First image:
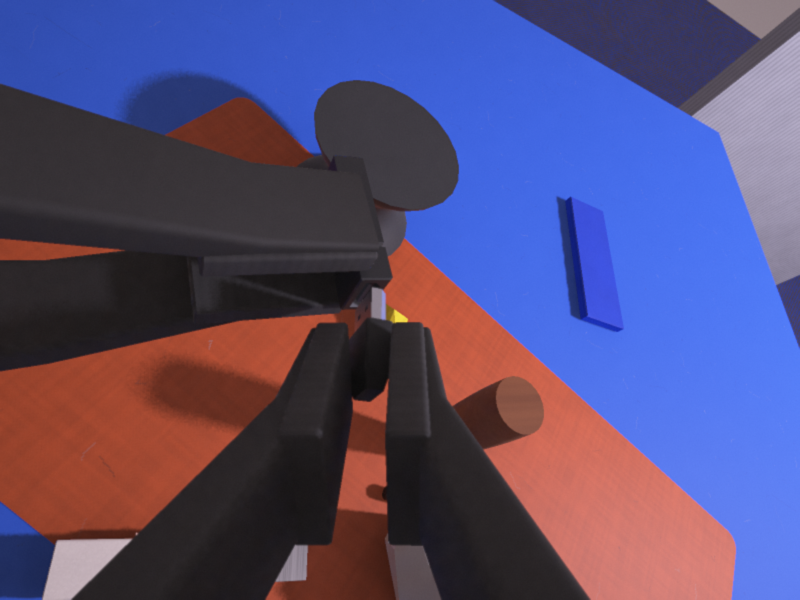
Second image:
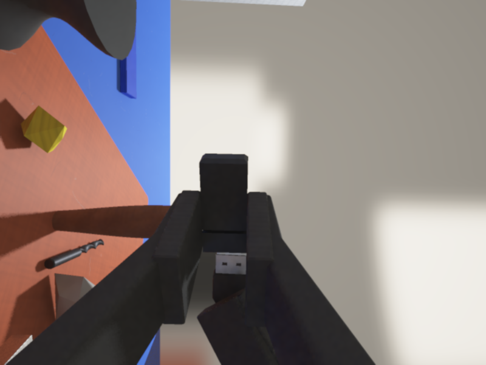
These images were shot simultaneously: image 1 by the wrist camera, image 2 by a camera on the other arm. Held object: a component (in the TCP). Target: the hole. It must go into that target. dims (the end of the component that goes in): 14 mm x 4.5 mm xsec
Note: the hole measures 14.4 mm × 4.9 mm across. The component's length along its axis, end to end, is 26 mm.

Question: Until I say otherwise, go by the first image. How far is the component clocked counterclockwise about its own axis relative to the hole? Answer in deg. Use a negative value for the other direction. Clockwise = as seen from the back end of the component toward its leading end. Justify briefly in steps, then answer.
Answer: Across its leading end, its midline runs from (363, 298) to (379, 301)
Matched to the hole, that would run from (363, 298) to (379, 301)
So it's rolled about 0°
Final answer: 0

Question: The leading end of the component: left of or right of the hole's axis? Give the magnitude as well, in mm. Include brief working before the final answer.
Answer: Leading end at (371, 299), hole at (365, 295)
Gap along the axis ≈ 2.9 mm
Pushed straight in, it lands at (369, 290)
Its miss has a component of 4.3 px right
Scale that way ≈ 3.67 px/mm
Offset = 4.3 / 3.67 = 1.2 mm
Final answer: 1.2 mm right

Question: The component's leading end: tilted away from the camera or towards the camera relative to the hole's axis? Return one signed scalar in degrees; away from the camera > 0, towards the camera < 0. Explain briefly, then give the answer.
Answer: If it were straight, the component would be seen about 67° from end-on
It's seen about 62° from end-on
Its back end leans 67 - 62 = 5° towards the camera, so its leading end points away from the camera
Final answer: 5

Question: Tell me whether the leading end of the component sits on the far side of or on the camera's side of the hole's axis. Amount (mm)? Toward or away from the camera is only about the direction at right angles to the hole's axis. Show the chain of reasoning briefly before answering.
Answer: The first image: leading end at (371, 299), hole at (365, 295)
The second image: leading end at (232, 252), hole at (225, 247)
Let g be the gap along the axis, d the offset away from the first image's camera, and s the offset to the right in the first image
s ≈ 1.2 mm
In the first image it looks 1.5 mm out along the axis: 0.91 g + 0.41 d = 1.5
In the second image it looks 3.0 mm across the axis (right is positive): -0.87 d + 0.5 s = 3.0
Solving: g = 2.9 mm, d = -2.8 mm
Final answer: 2.8 mm to the camera's side

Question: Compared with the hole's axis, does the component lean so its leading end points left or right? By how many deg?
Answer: 13 degrees right

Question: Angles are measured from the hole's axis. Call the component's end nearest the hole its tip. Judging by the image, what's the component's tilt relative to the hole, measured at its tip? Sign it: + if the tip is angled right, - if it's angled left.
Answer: 13°
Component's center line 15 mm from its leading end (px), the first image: (369, 352)
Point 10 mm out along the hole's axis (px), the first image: (373, 328)
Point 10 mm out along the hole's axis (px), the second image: (225, 265)
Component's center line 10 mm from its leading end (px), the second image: (231, 274)
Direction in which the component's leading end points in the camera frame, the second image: [0.04, -0.99, -0.16]
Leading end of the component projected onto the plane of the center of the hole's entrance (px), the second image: (232, 247)

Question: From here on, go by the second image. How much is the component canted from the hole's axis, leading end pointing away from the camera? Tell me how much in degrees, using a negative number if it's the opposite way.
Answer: 14
